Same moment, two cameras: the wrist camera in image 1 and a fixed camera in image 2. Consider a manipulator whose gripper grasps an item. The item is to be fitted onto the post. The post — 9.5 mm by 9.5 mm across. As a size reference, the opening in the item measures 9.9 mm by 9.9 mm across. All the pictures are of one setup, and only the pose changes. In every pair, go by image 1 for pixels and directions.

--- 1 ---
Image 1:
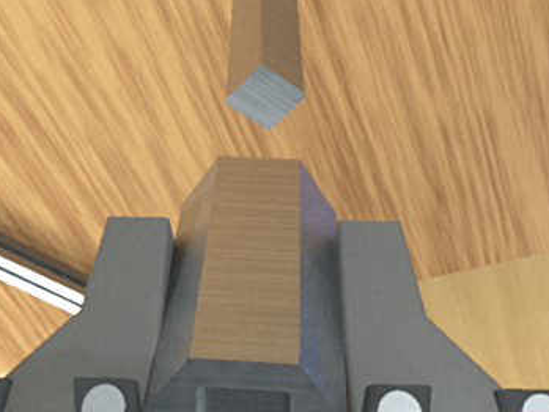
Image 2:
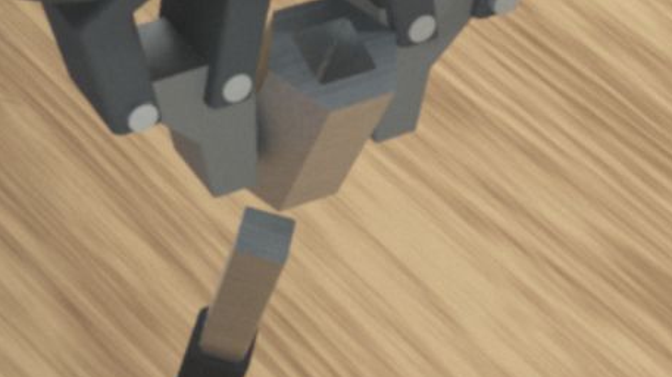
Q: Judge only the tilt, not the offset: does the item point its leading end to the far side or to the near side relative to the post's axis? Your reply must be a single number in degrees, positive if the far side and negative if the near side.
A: 1
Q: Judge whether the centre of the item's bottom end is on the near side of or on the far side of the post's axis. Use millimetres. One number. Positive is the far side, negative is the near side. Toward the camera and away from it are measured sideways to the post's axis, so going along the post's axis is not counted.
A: 4.1
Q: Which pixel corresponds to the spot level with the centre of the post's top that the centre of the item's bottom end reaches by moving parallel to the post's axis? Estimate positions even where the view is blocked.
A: (258, 118)
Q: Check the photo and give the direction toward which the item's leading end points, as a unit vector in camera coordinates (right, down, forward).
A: [0.07, -0.51, 0.86]

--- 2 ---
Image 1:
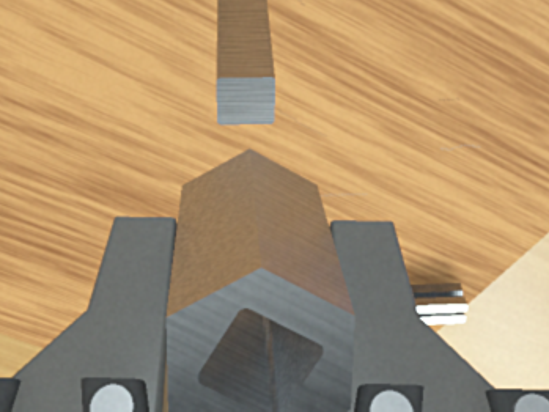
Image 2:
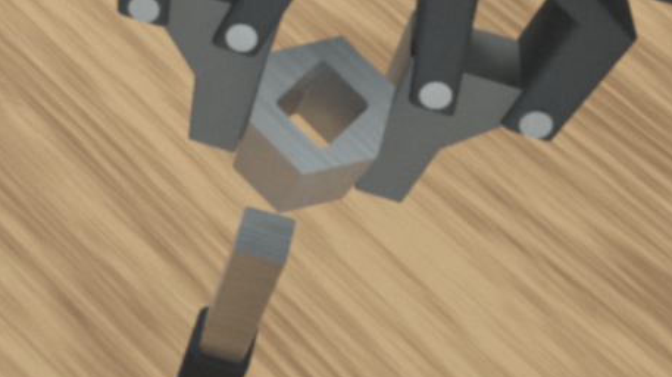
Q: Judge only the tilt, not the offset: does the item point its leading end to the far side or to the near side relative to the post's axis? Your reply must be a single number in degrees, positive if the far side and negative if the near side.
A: 18
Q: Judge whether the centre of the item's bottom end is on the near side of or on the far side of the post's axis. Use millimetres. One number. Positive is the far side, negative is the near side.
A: 4.4
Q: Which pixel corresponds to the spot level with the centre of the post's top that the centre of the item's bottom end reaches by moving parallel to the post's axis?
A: (245, 122)
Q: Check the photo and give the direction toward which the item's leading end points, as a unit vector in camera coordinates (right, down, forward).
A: [-0.02, -0.23, 0.97]
